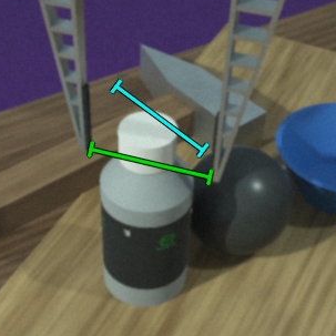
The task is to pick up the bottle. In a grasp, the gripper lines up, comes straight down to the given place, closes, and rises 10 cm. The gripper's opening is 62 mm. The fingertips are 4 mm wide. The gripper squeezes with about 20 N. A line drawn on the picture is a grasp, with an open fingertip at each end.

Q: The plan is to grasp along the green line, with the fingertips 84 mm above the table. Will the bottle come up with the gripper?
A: Yes
